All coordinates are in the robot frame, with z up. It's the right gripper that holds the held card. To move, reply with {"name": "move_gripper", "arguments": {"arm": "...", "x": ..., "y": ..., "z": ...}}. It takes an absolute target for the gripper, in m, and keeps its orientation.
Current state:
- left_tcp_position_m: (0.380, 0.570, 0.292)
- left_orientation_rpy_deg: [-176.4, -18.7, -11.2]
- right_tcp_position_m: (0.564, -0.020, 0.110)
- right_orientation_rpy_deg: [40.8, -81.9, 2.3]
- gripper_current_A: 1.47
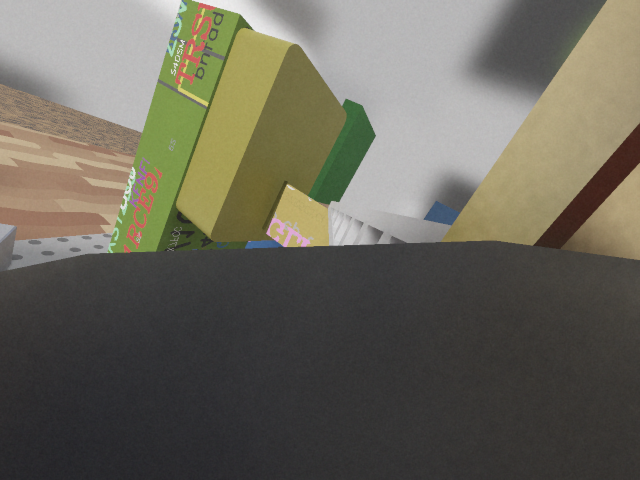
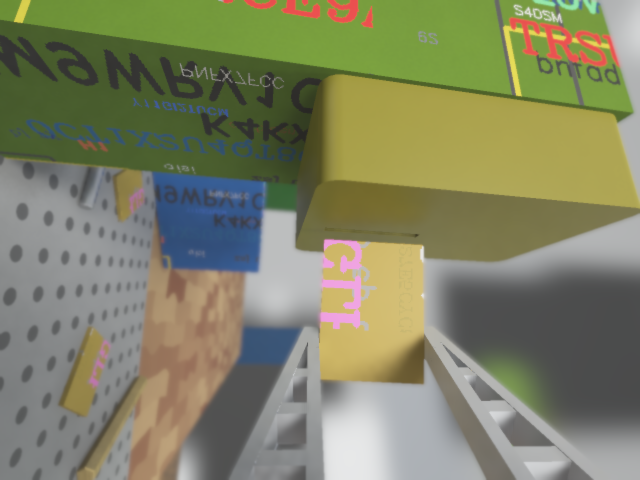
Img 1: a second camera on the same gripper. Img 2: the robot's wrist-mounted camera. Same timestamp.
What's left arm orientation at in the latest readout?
[-176.4, -18.7, -11.2]
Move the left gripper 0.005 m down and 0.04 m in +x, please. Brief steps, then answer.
Now at (0.380, 0.570, 0.292)
Move by (0.040, 0.000, -0.005)
x: 0.380 + 0.040 = 0.420
y: 0.570 + 0.000 = 0.570
z: 0.292 - 0.005 = 0.287
=> {"name": "move_gripper", "arguments": {"arm": "left", "x": 0.420, "y": 0.570, "z": 0.287}}
